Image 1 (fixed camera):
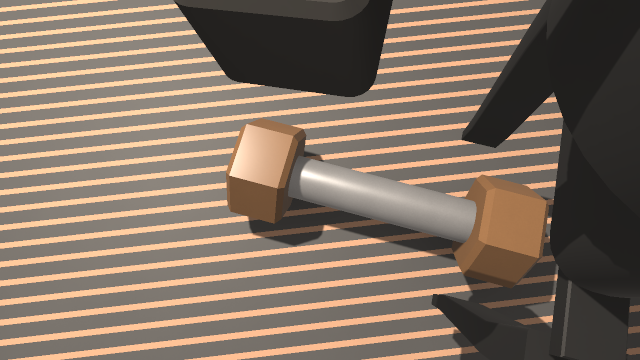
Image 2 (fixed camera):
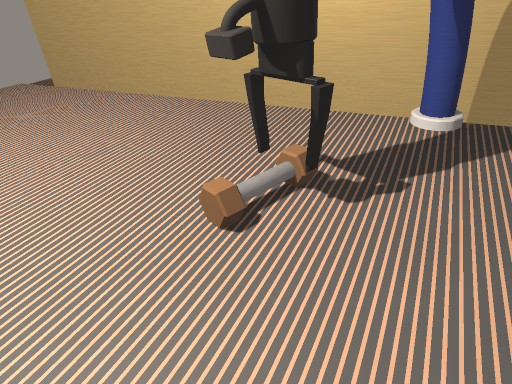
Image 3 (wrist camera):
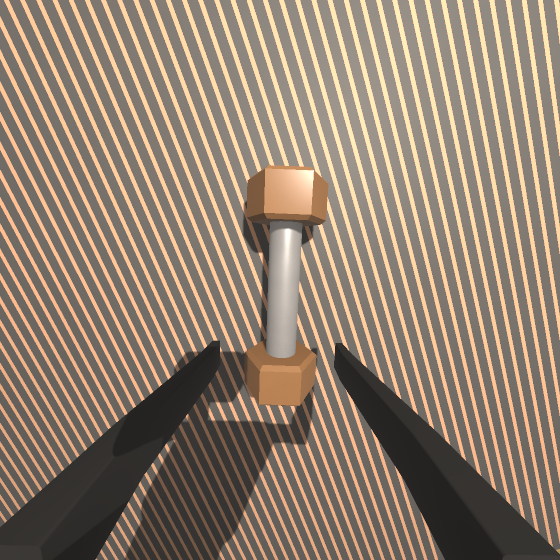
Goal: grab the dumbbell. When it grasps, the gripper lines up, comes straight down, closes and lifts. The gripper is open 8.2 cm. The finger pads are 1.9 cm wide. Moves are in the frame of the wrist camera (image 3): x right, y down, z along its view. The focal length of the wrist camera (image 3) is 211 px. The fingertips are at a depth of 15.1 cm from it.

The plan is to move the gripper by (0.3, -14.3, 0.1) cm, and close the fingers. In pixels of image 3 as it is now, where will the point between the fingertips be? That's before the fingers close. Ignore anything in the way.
(281, 155)

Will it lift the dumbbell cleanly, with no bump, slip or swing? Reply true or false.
false

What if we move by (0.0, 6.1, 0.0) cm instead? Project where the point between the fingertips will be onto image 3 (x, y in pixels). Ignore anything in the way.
(277, 439)
